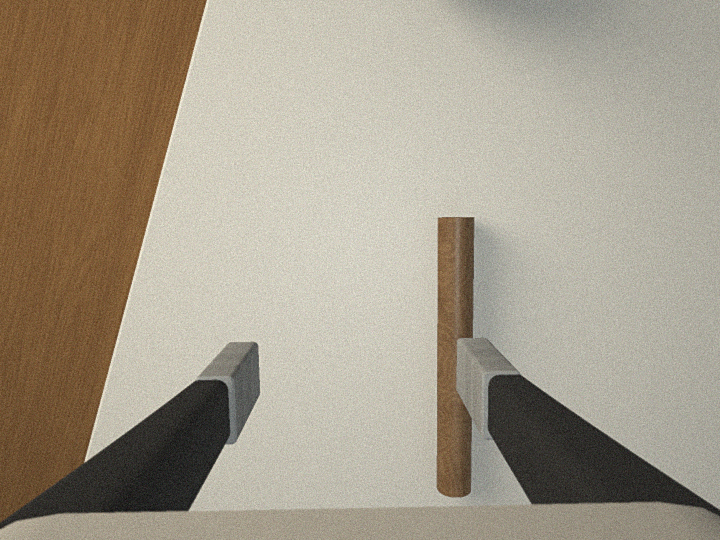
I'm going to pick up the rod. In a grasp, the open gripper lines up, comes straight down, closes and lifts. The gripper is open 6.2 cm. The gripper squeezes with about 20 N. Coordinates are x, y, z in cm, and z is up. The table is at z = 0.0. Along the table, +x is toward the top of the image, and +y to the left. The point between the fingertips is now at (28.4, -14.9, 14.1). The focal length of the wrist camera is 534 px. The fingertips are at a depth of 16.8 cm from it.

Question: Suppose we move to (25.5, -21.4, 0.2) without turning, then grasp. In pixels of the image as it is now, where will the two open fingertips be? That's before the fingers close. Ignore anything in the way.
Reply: (416, 343) and (522, 341)

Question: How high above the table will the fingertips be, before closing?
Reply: 0.2 cm

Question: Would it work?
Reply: Yes
